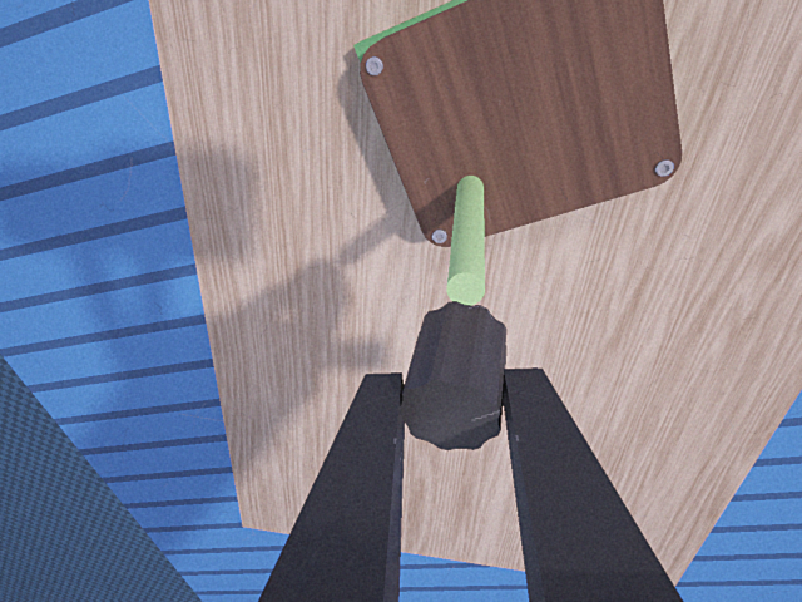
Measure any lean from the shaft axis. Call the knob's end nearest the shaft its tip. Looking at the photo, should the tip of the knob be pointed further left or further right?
It should be pointed further left.

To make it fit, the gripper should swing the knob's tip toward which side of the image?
Left

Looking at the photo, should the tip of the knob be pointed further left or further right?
It should be pointed further left.

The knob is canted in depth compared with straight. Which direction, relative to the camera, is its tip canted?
Toward the camera

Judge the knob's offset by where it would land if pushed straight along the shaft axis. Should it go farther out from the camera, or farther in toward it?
Farther in toward the camera, 1.6 mm.
